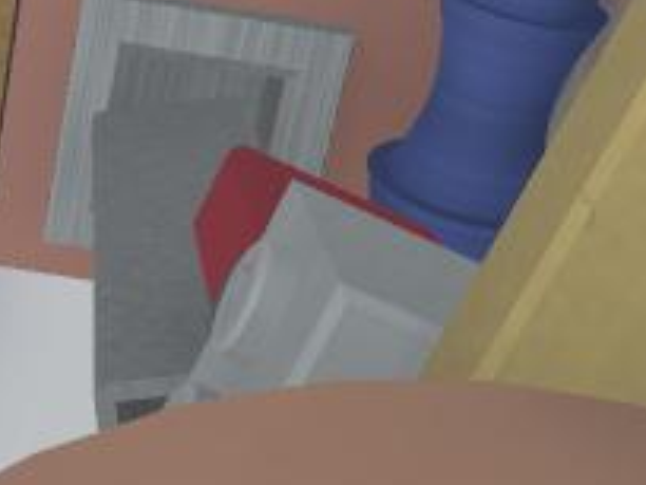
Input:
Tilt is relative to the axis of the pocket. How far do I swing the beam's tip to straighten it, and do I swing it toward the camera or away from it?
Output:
5.8°, toward the camera
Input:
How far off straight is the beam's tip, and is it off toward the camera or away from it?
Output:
5.8°, away from the camera
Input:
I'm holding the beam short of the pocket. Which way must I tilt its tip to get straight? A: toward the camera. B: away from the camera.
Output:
A
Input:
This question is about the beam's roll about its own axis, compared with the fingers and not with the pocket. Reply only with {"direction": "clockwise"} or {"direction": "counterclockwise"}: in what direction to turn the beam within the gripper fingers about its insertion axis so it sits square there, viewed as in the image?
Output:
{"direction": "clockwise"}
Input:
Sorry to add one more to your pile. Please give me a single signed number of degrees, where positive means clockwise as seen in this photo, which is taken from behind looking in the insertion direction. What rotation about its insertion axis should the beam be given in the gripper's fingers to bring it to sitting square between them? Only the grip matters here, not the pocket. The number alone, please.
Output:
31.7
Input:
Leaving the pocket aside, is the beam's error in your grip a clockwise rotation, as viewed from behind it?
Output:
No
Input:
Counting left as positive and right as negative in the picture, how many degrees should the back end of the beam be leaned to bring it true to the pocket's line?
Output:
2.1°
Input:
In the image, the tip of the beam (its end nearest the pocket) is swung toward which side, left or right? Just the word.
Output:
left
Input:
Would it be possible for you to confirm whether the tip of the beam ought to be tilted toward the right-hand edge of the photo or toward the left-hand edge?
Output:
It ought to be tilted toward the right-hand edge.
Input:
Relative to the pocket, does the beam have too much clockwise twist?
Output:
No.
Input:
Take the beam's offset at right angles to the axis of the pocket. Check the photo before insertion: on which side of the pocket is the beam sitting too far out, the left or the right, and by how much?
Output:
The left, 3.1 mm
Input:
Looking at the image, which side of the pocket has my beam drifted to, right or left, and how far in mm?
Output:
Left, 3.1 mm
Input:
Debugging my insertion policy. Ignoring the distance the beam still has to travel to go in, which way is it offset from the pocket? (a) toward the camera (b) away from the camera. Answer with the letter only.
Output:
b
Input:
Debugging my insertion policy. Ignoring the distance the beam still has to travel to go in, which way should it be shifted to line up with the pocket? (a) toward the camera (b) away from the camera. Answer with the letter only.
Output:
a
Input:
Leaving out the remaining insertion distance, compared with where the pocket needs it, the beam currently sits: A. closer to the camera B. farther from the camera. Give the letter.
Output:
B
